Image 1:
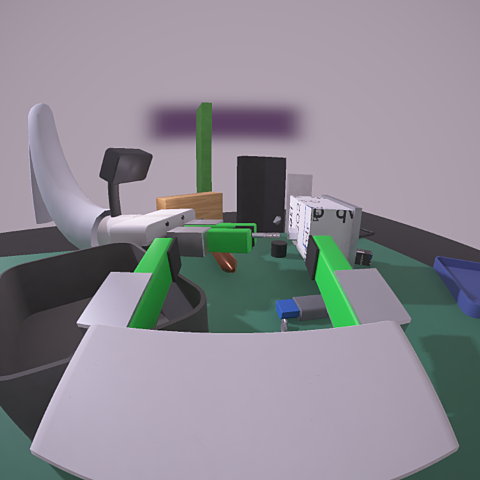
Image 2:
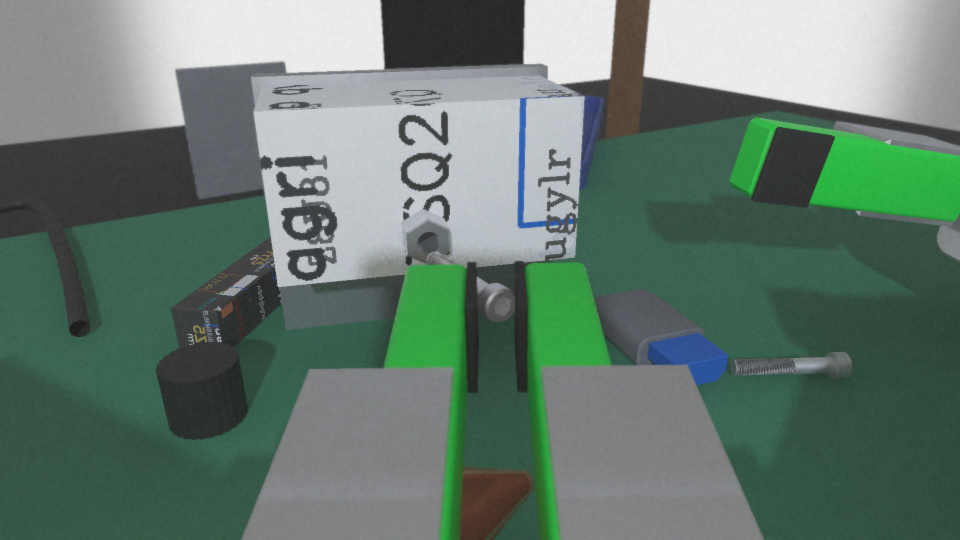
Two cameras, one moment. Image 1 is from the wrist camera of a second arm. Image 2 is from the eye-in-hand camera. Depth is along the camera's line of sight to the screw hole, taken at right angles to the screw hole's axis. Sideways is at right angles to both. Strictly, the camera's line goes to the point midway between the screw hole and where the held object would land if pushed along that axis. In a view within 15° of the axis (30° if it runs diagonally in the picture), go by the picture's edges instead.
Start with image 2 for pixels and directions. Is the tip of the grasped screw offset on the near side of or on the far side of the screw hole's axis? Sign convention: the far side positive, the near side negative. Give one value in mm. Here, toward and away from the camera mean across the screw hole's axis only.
+1.1
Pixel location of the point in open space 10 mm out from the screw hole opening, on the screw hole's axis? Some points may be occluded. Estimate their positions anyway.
(435, 257)
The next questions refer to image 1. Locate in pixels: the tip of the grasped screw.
(279, 235)
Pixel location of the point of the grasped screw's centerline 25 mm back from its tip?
(255, 235)
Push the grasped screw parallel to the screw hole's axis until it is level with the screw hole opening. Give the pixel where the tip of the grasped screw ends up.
(288, 235)
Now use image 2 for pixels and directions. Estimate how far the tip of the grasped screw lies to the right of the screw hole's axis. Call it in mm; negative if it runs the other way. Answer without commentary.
-0.5
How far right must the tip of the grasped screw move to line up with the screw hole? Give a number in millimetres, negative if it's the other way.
+0.5
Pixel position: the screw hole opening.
(428, 242)
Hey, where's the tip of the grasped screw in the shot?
(434, 260)
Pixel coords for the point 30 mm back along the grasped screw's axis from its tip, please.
(493, 300)
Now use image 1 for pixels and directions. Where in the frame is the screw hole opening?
(288, 234)
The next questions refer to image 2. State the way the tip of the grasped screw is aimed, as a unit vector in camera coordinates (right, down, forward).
[-0.48, -0.30, 0.83]
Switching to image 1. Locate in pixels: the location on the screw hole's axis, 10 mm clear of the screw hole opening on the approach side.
(278, 234)
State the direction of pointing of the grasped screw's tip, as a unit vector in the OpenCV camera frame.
[0.97, 0.00, 0.26]
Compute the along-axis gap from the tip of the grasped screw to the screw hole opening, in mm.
9.1 mm
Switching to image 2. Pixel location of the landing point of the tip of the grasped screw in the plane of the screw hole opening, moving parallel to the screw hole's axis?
(428, 247)
